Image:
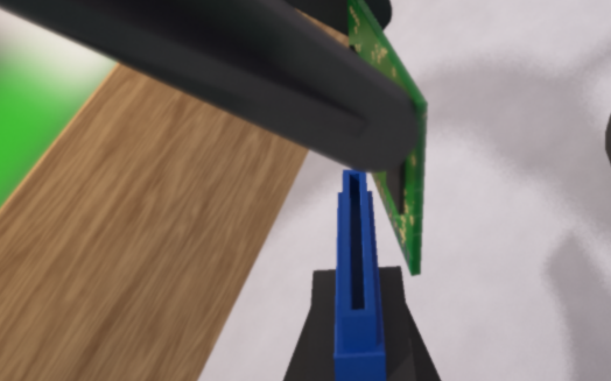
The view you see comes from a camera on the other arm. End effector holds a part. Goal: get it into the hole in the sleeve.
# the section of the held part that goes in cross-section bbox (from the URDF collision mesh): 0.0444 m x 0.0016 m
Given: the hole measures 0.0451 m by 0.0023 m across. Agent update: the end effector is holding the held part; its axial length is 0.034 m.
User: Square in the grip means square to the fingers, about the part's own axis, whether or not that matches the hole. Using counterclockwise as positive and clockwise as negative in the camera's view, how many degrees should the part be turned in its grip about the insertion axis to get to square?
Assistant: -12°

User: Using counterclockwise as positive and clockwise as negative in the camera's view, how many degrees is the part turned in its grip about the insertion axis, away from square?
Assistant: +12°

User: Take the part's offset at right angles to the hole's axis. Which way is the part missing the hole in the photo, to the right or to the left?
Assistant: It's missing it to the right.

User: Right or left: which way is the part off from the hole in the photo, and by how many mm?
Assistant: Right, 5.1 mm

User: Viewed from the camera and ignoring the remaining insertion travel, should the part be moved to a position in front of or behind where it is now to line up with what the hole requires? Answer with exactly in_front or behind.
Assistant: behind

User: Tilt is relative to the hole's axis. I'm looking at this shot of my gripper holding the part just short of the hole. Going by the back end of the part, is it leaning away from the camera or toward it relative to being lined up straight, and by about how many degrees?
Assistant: Toward the camera, 9°

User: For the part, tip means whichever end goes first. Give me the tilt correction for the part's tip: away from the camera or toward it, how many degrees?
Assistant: Toward the camera, 9°

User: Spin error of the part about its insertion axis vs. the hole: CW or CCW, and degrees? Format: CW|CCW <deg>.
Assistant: CCW 12

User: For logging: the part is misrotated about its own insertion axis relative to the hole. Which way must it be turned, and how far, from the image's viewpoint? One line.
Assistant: clockwise 12 degrees

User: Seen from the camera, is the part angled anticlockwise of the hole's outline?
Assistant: Yes
